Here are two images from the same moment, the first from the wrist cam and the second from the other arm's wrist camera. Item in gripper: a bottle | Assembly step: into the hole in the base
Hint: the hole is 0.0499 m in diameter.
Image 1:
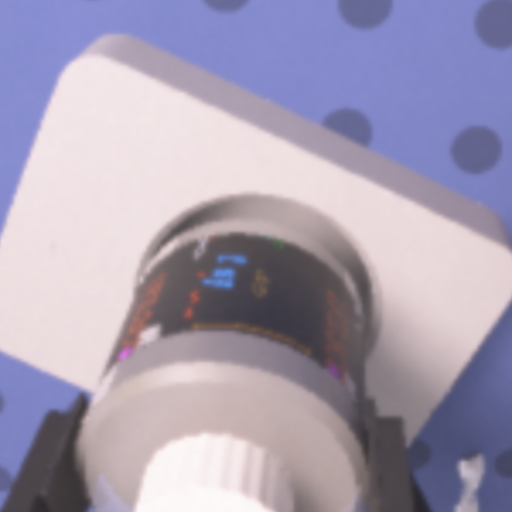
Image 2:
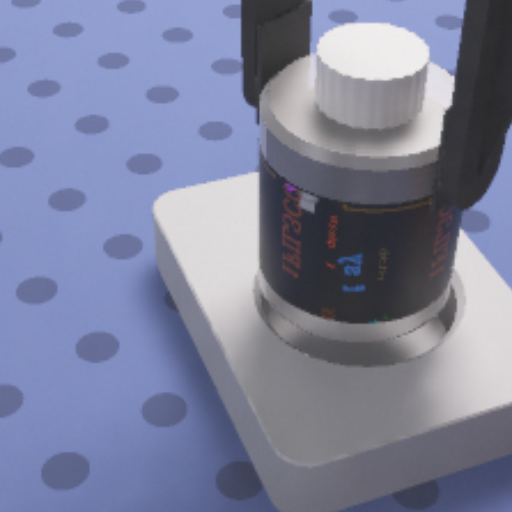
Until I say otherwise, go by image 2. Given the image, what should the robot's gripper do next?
Move the bottle 1.6 mm right. Then push it straight in.
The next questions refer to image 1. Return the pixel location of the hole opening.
[257, 309]
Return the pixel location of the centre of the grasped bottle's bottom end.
[248, 318]
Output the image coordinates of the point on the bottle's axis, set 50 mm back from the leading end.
[221, 477]
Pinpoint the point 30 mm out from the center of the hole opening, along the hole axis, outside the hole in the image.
[243, 392]
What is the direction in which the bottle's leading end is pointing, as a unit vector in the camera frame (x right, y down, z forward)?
[0.00, -0.42, 0.91]
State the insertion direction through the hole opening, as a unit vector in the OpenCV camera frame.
[0.00, -0.42, 0.91]
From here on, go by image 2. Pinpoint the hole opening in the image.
[359, 290]
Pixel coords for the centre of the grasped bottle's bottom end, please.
[353, 280]
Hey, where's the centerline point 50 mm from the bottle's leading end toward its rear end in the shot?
[367, 112]
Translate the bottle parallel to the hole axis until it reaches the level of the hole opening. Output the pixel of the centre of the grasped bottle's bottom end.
[353, 288]
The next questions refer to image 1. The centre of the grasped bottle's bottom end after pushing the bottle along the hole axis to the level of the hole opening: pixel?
[250, 311]
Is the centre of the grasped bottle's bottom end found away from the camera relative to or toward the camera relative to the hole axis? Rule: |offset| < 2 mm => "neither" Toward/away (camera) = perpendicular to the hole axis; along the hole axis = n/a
neither
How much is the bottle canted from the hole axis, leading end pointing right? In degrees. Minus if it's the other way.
0
